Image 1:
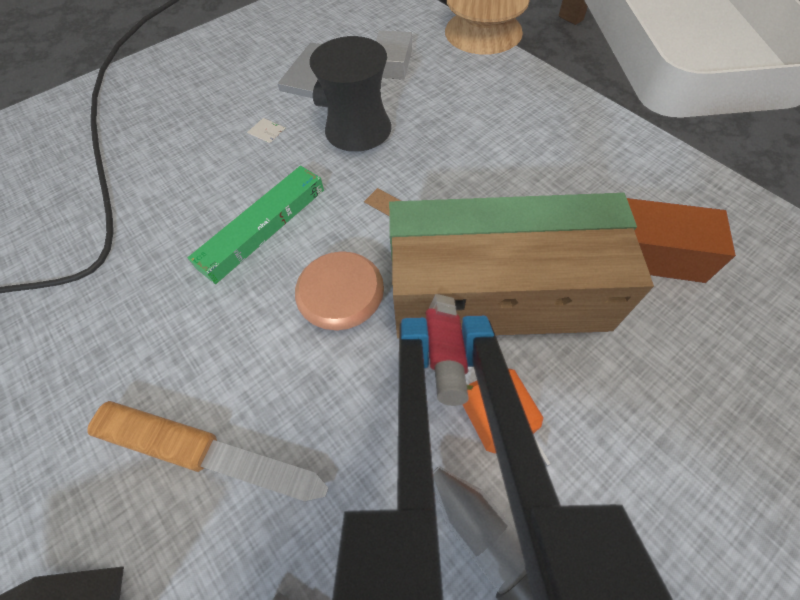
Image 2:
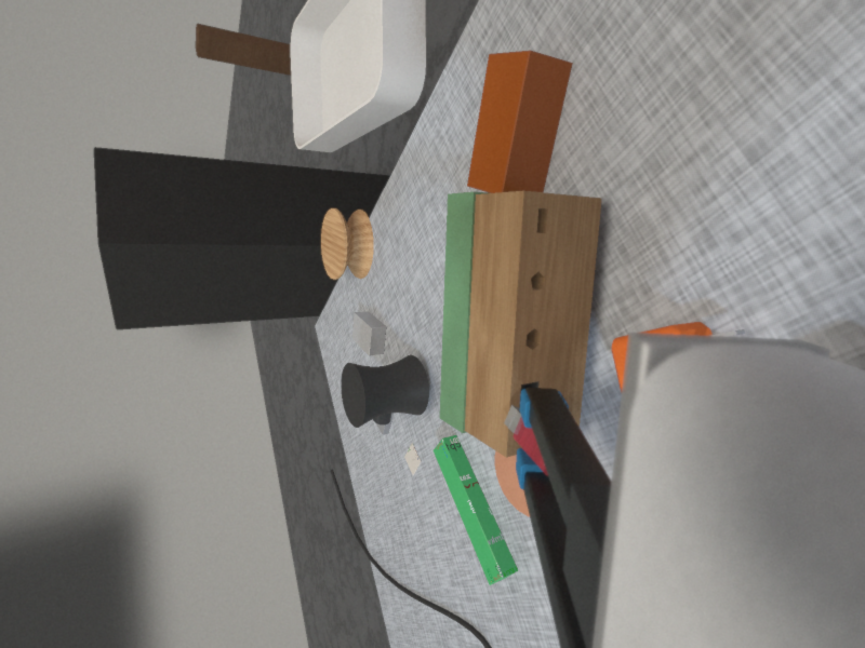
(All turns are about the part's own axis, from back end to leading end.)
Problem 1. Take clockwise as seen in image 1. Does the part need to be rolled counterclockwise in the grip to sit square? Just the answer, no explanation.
yes

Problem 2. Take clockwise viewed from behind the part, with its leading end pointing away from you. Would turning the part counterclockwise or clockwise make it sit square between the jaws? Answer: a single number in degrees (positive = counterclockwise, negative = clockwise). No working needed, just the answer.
+21

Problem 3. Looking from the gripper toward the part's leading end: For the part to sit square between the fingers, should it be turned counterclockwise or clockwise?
counterclockwise
